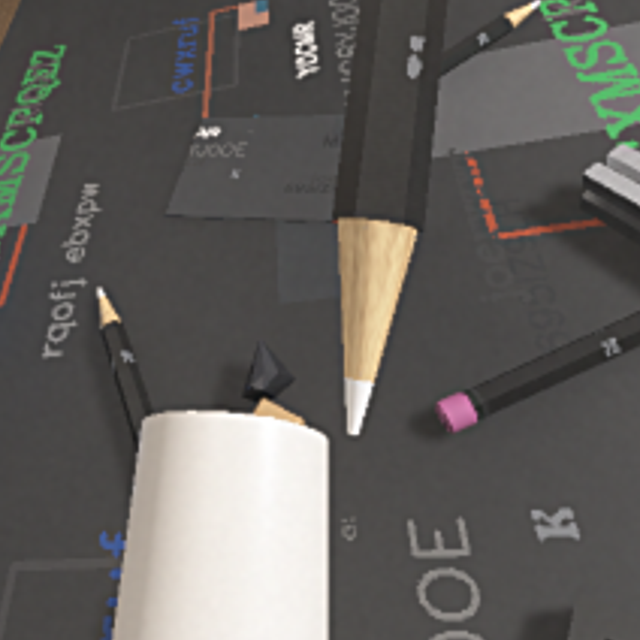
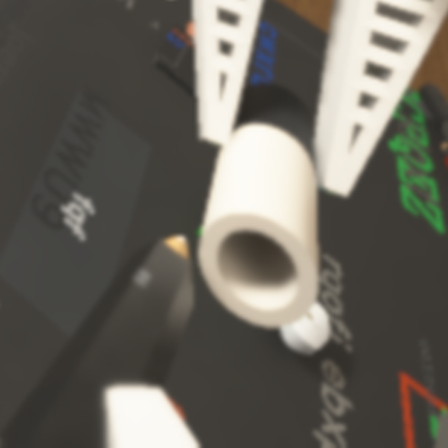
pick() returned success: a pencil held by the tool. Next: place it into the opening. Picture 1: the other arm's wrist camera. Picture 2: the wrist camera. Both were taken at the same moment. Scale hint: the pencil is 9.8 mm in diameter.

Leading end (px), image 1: (352, 433)
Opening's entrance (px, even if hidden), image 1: (233, 433)
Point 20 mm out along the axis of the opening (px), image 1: (246, 252)
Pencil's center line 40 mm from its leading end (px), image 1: (395, 66)
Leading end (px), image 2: (182, 240)
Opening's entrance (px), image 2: (256, 268)
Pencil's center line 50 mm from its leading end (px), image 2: (121, 354)
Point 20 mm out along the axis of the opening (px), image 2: (246, 367)
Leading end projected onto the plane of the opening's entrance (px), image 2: (183, 235)
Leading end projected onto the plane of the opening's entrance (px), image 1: (352, 448)
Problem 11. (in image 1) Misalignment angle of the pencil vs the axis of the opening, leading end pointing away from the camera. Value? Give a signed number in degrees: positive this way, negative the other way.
21.0
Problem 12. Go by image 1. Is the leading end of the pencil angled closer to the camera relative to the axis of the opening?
No
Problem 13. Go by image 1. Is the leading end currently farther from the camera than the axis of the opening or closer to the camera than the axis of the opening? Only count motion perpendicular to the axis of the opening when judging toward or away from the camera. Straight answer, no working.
Farther
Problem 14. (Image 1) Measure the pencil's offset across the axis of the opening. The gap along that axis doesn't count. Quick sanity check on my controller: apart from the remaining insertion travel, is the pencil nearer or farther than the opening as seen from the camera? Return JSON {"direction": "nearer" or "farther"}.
{"direction": "farther"}
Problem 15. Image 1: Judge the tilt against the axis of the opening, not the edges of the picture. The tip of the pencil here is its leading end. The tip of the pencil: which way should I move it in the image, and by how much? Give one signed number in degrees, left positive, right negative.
-6.3°
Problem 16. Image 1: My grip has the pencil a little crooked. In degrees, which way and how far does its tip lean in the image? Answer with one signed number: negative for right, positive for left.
6.3°
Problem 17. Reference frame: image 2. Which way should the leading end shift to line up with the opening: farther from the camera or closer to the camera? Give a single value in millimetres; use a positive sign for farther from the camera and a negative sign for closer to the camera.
0.3
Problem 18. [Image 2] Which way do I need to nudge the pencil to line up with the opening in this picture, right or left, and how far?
Right, 12.3 mm
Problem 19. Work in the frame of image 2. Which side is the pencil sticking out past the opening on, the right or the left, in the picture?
left
